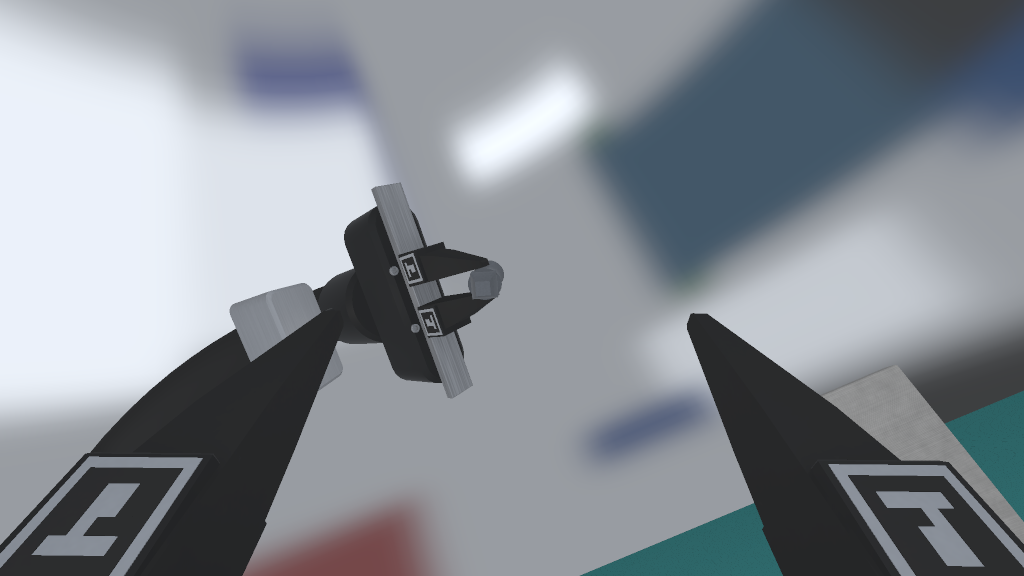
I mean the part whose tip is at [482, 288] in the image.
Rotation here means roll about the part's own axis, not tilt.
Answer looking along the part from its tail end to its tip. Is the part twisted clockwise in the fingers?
No
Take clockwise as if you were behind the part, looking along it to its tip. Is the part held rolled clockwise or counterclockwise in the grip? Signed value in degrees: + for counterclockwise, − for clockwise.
14
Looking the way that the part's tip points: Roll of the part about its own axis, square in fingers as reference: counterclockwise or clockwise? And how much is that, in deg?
Counterclockwise, 14°
